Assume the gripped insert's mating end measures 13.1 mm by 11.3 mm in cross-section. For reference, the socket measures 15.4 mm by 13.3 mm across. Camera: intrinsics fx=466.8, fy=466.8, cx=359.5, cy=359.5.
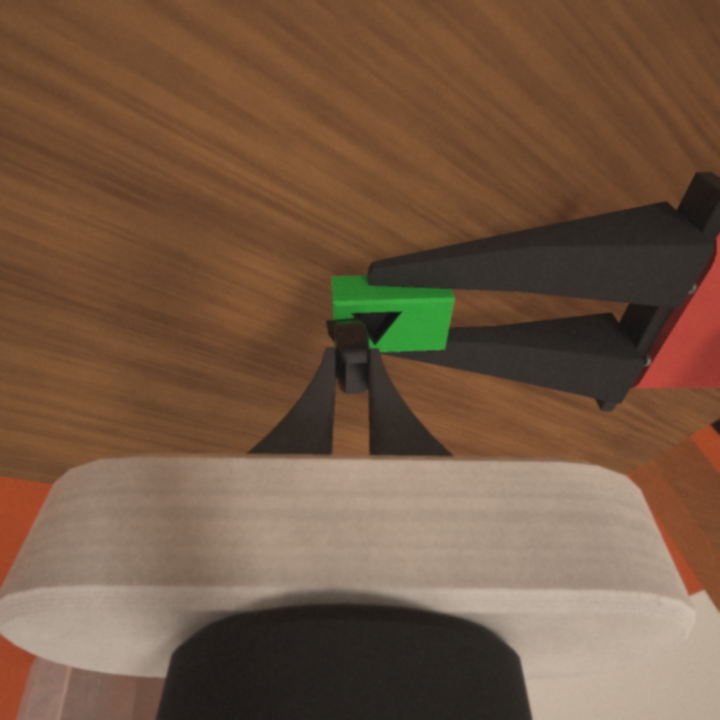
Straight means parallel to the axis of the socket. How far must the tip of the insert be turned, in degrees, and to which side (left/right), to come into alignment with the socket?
5 degrees, right
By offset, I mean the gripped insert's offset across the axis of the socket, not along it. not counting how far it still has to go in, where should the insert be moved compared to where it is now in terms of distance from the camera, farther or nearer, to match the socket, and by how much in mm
farther, 1.1 mm
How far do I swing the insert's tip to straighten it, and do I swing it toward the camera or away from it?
2°, toward the camera
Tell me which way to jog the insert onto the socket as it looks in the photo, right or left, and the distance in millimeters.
Right, 11.0 millimeters
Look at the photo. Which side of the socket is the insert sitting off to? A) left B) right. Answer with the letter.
A
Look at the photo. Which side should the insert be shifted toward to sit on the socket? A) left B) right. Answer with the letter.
B
